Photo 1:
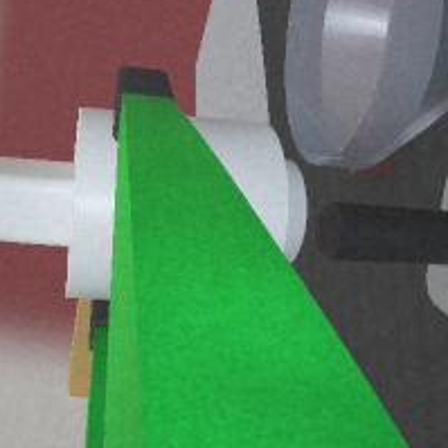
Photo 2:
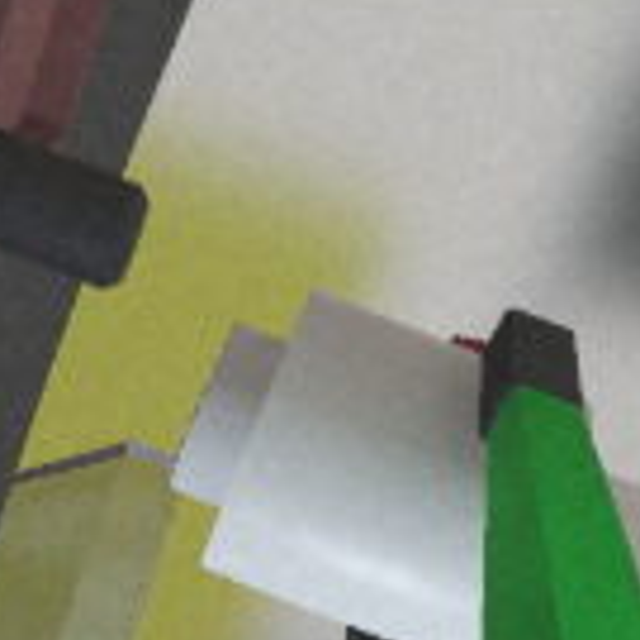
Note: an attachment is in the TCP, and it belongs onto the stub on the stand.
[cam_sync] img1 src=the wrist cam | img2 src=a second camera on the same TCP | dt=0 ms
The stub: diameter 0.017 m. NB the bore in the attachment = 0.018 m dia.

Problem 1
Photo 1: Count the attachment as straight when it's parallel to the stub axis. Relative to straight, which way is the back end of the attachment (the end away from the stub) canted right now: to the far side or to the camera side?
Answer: Camera side

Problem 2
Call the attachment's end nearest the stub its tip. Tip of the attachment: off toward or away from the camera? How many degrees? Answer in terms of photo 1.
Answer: Away, 5°

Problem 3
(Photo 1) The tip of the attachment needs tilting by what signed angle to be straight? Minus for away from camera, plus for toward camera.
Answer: +5°

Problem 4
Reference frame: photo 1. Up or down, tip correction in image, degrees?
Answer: Down 3°

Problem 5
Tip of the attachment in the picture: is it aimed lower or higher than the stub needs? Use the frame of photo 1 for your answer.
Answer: higher

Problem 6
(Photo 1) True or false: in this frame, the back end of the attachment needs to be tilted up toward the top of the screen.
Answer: True

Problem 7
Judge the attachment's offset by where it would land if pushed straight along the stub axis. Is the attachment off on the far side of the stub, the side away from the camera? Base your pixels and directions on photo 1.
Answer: No

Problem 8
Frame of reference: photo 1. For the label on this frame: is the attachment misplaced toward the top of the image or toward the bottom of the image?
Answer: Top

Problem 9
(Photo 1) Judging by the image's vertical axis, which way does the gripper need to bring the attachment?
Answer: Down
